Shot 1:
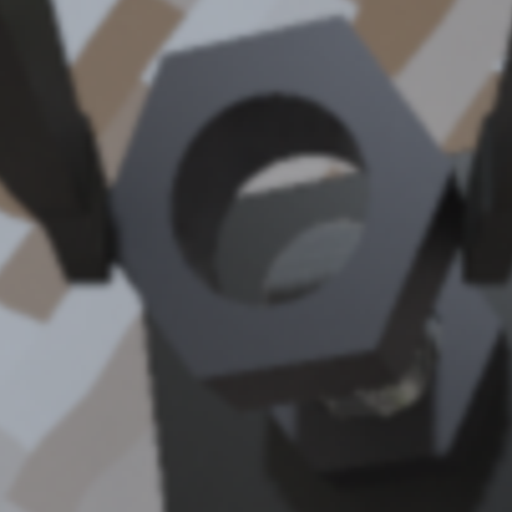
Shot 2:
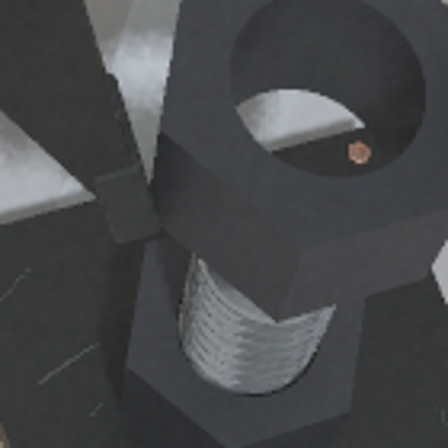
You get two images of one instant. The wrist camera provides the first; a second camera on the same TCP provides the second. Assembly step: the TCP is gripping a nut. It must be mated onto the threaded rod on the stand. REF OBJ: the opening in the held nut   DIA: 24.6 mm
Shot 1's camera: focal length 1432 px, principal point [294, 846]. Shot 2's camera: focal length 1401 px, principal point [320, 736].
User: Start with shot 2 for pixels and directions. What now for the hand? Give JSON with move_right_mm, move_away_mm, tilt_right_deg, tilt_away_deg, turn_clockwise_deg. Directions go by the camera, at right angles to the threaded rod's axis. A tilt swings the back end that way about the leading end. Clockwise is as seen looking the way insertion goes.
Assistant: {"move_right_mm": 0.1, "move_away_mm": 0.1, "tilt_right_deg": 0, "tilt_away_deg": 0, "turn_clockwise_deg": 0}
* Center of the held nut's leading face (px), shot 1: [304, 253]
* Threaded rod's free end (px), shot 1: [336, 300]
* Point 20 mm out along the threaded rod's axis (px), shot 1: [307, 259]
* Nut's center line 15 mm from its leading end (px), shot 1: [278, 215]
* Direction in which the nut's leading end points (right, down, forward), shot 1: [0.22, -0.09, 0.97]
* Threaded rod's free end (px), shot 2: [274, 251]
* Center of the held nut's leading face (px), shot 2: [299, 173]
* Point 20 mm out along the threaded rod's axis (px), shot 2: [297, 180]
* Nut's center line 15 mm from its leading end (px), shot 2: [320, 109]
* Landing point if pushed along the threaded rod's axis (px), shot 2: [273, 251]
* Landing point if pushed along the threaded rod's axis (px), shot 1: [337, 300]
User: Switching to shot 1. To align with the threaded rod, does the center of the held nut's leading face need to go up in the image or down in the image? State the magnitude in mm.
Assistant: 0.1 mm down
